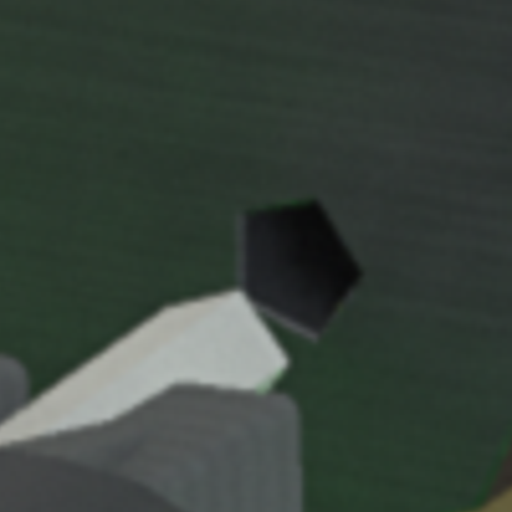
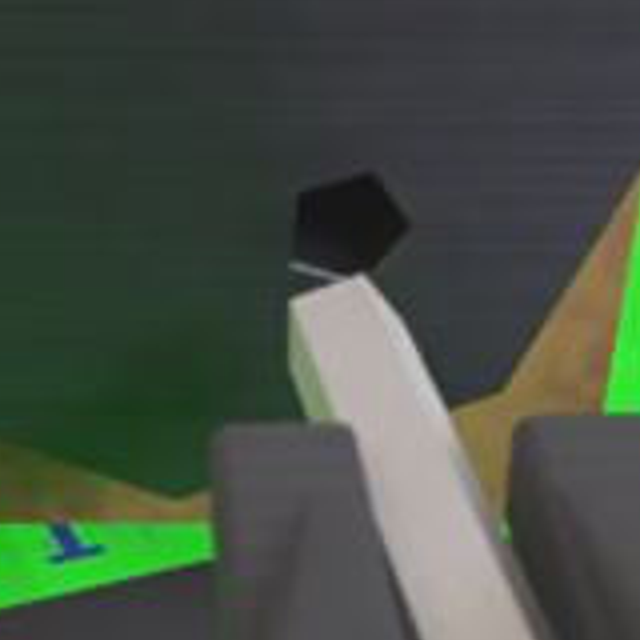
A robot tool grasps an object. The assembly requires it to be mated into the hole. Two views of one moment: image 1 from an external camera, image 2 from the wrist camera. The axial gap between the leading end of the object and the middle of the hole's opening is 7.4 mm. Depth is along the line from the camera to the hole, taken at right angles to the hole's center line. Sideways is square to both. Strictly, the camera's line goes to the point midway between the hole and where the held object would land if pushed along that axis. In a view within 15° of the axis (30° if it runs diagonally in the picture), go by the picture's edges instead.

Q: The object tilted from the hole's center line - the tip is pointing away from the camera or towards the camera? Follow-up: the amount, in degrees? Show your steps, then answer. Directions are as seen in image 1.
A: If it were straight, the object would be seen about 34° from end-on
It's seen about 29° from end-on
Its back end leans 34 - 29 = 5° towards the camera, so its tip points away from the camera
Answer: Away, 5°
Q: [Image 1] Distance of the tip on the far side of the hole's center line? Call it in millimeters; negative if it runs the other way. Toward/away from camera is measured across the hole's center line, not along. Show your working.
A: Image 1: tip at (221, 355), hole at (295, 265)
Image 2: tip at (340, 328), hole at (347, 230)
Let g be the gap along the axis, d the offset away from image 1's camera, and s the offset downward in image 1
s ≈ 2.4 mm
In image 1 it looks 6.4 mm out along the axis: 0.54 g + 0.84 d - 0.01 s = 6.4
In image 2 it looks -2.1 mm across the axis (right is positive): -0.96 d + 0.29 s = -2.1
Solving: g = 7.4 mm, d = 2.9 mm
Answer: +2.9
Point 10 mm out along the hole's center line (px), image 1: (215, 310)
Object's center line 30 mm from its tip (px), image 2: (456, 602)
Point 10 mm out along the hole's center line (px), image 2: (365, 299)
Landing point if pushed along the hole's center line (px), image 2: (328, 277)
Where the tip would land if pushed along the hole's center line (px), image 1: (279, 321)
